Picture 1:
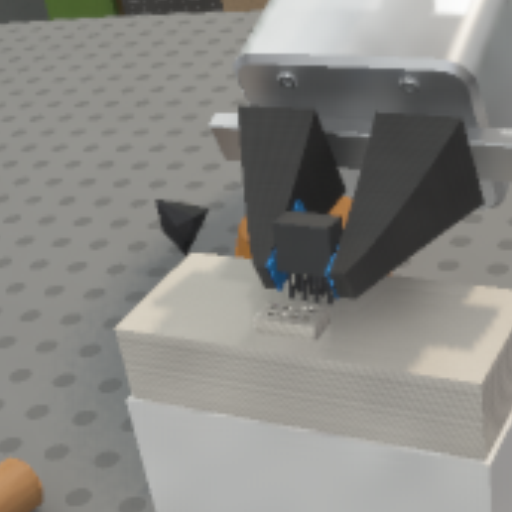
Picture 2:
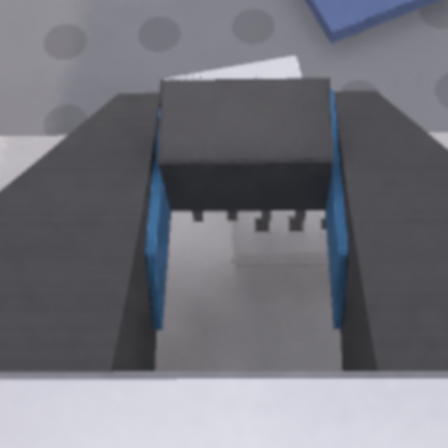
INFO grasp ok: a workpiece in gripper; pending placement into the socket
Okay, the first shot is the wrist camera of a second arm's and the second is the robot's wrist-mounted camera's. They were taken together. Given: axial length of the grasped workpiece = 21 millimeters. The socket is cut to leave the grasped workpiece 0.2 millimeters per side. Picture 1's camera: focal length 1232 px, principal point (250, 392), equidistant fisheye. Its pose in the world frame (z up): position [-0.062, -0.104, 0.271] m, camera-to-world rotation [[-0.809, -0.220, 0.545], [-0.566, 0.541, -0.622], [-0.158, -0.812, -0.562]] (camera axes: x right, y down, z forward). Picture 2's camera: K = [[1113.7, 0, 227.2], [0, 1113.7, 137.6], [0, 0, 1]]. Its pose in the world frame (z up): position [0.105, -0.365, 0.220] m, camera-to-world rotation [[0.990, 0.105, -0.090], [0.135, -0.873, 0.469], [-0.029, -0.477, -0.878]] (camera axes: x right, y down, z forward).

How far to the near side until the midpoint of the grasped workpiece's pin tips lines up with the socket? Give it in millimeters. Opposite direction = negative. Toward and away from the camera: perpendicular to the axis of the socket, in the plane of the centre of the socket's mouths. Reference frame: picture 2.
-1.3

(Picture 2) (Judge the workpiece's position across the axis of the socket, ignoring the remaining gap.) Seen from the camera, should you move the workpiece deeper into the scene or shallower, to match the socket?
Deeper

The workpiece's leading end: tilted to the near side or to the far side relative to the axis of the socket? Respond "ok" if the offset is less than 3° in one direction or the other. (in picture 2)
far side

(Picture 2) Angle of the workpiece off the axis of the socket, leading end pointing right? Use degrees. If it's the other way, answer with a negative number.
0

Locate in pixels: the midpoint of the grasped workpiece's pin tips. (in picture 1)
(314, 298)

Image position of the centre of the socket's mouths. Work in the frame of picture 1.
(291, 312)

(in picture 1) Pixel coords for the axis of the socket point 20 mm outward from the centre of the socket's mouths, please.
(279, 242)

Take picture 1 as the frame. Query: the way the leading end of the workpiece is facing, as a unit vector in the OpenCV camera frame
[0.11, 0.87, 0.49]

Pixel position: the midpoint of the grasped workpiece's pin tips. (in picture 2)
(249, 200)

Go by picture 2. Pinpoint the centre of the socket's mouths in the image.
(311, 208)

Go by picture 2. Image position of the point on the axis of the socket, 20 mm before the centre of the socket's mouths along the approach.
(319, 117)

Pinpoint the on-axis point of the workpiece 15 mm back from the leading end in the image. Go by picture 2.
(246, 146)

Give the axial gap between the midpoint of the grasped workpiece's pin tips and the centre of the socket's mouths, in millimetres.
4.4

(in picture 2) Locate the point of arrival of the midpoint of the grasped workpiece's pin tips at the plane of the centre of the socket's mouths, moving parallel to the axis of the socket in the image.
(249, 218)

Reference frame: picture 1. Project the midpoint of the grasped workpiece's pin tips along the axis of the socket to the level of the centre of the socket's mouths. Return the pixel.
(316, 313)
